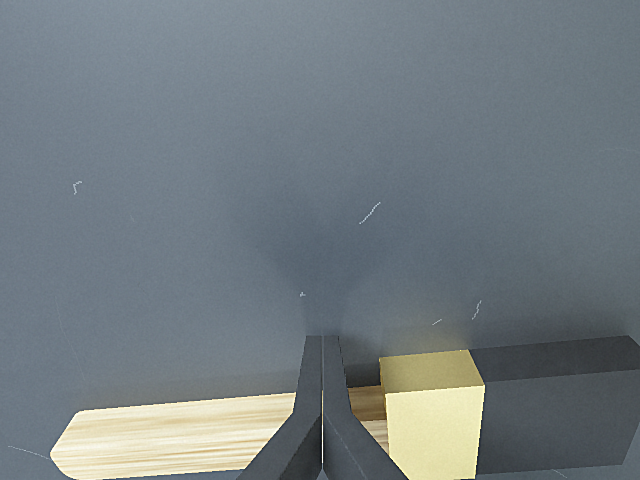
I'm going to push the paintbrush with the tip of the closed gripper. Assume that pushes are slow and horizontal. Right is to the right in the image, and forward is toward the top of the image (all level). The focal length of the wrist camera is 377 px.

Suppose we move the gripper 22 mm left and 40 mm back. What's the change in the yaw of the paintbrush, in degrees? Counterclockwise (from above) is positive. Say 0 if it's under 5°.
17

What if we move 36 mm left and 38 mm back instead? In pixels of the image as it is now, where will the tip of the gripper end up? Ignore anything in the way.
(208, 449)
